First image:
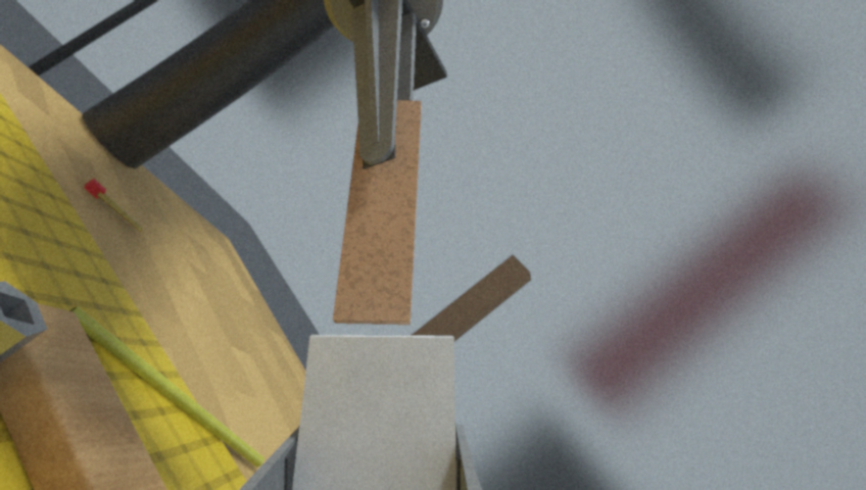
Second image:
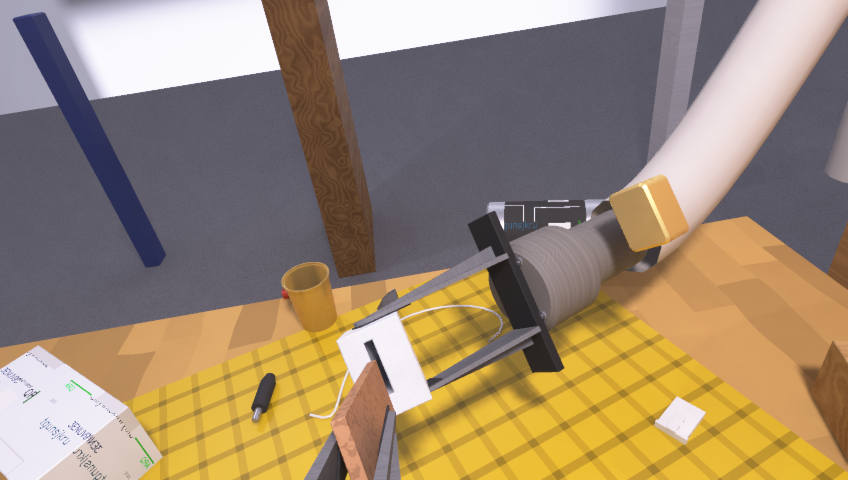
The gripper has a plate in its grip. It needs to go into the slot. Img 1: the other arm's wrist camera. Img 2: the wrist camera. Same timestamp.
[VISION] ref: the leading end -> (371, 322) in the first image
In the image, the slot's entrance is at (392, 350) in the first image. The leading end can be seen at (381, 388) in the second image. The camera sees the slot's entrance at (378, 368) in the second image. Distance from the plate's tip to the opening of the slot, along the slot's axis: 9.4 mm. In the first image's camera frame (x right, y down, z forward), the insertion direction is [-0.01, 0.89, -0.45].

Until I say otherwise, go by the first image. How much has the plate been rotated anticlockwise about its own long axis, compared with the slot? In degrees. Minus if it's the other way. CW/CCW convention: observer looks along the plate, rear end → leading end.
-2

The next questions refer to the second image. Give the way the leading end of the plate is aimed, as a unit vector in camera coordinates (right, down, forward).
[-0.02, 0.10, 0.99]

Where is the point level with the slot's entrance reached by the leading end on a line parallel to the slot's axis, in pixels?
(382, 384)

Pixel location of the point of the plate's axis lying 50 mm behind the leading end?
(372, 419)

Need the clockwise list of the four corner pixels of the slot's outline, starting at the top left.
(363, 343), (372, 339), (394, 392), (385, 396)

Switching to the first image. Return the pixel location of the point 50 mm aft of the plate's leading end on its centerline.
(383, 195)

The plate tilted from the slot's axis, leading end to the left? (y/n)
Yes

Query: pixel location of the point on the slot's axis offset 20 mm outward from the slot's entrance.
(394, 290)

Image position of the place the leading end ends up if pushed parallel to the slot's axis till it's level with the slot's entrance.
(369, 351)

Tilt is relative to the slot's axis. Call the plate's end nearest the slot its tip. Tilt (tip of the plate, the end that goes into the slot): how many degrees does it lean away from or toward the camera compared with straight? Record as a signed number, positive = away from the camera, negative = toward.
-2°

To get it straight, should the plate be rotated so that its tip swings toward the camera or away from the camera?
Away from the camera

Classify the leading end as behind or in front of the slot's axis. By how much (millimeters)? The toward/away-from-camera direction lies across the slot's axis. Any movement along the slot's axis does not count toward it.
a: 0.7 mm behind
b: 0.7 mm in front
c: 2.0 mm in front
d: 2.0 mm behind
d

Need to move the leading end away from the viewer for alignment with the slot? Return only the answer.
No

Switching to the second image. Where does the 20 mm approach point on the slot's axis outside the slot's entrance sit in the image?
(377, 376)

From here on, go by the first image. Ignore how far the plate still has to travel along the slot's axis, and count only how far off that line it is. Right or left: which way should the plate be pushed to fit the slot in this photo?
It should be pushed to the right.

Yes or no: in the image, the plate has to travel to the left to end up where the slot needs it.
No

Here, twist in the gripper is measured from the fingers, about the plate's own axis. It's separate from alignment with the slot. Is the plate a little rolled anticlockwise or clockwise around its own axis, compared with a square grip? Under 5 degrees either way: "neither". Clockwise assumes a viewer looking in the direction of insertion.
Anticlockwise
